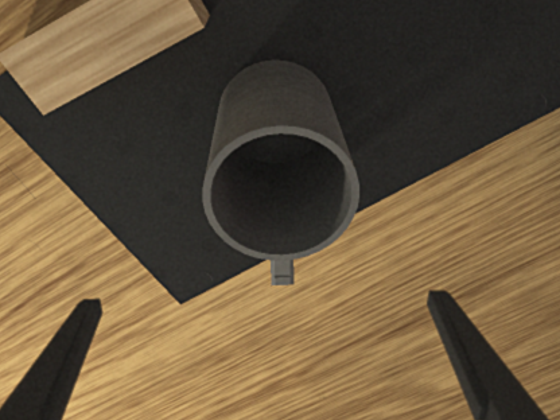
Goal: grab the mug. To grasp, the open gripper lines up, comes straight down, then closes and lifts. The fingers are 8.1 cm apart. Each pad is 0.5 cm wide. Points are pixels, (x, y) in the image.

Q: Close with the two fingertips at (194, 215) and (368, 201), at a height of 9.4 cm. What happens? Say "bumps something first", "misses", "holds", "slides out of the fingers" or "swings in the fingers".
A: holds
